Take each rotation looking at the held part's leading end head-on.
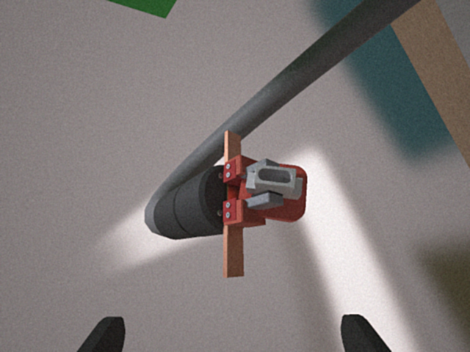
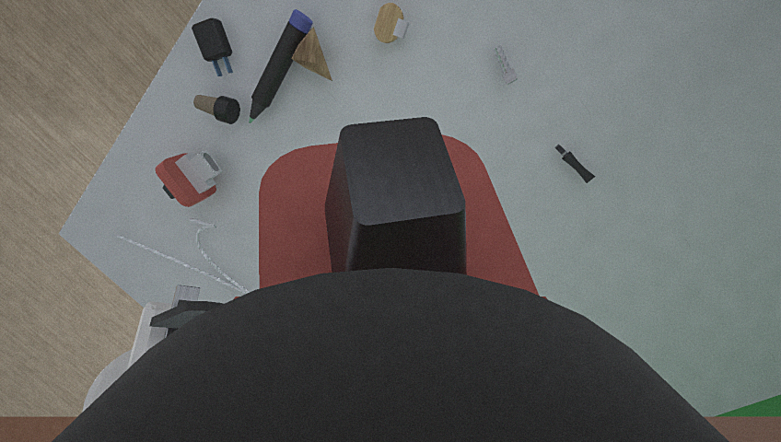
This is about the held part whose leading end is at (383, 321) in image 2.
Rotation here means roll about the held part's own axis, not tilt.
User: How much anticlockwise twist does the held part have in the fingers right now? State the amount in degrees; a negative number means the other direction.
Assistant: -11
